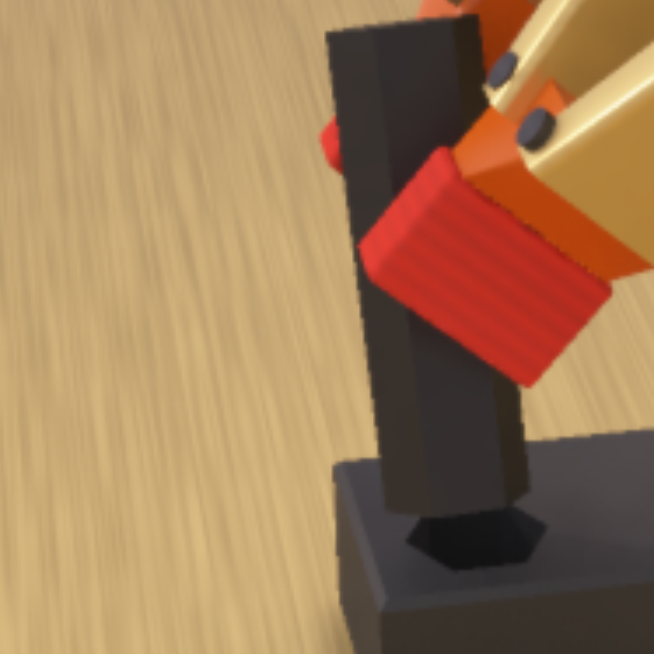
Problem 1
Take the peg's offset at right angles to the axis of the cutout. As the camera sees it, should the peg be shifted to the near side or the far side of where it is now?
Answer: the far side

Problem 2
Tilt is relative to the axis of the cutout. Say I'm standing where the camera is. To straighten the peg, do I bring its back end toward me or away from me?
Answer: Toward

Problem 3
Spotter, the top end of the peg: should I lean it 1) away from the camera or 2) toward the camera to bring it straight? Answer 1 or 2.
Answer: 2

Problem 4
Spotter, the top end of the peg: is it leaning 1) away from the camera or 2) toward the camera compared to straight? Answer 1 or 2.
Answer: 1

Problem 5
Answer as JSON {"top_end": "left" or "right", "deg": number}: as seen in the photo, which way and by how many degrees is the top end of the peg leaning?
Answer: {"top_end": "left", "deg": 6.0}

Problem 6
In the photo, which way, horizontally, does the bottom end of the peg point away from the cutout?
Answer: Right

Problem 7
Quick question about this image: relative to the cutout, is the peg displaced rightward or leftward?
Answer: It's displaced leftward.
